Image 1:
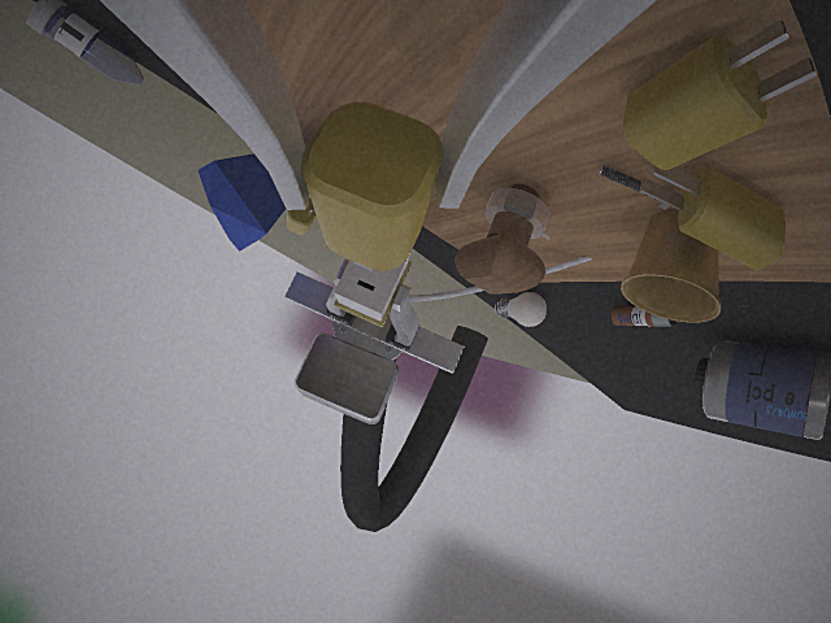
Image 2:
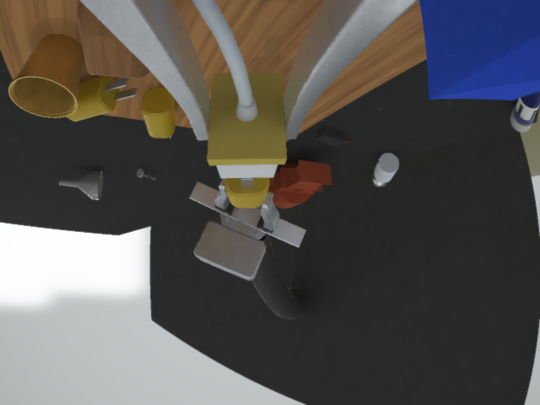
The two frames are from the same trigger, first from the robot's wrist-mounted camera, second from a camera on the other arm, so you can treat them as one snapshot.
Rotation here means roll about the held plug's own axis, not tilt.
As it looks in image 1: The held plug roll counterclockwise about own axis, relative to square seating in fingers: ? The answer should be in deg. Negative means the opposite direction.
-25.5
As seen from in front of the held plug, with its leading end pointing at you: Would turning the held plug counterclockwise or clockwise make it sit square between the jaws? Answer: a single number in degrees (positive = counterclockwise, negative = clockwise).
-25.5
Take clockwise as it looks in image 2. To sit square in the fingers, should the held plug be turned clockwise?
Yes
